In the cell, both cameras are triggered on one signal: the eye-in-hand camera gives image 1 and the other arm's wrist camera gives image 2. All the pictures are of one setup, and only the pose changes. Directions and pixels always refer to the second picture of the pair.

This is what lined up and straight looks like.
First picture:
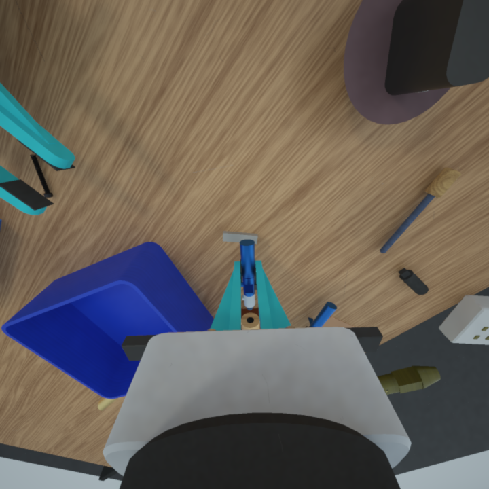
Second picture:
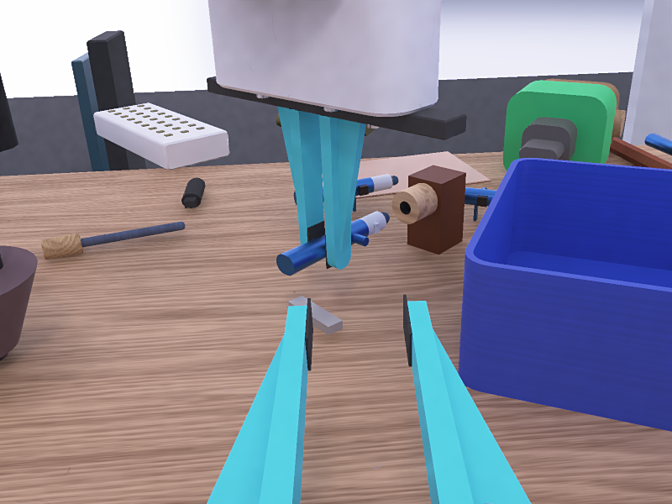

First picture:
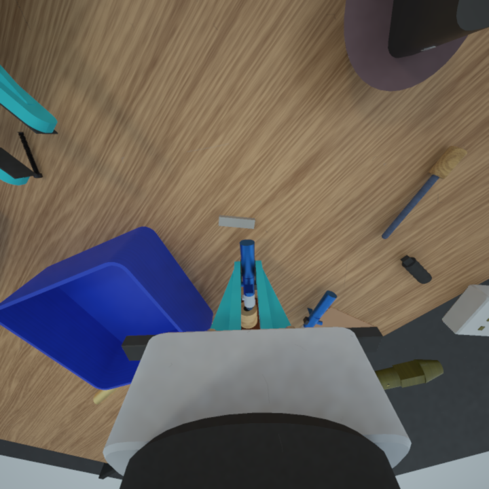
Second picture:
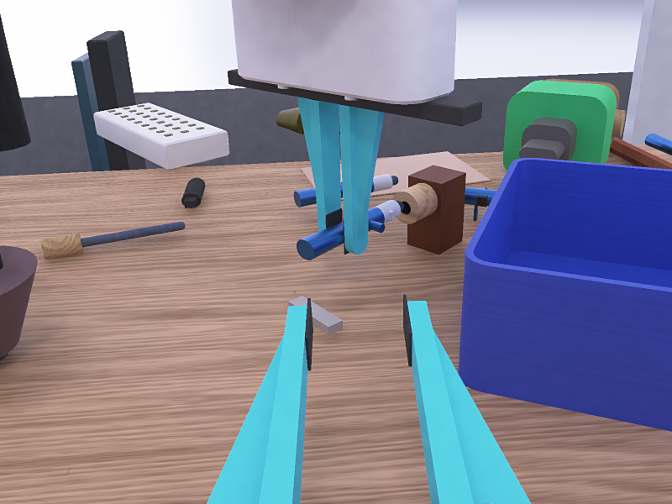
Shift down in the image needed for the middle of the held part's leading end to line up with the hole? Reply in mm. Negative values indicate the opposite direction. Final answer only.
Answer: +1.9
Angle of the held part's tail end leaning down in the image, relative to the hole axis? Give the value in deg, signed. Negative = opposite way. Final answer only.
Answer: 0
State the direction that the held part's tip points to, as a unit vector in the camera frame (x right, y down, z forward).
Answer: [0.67, -0.34, 0.66]
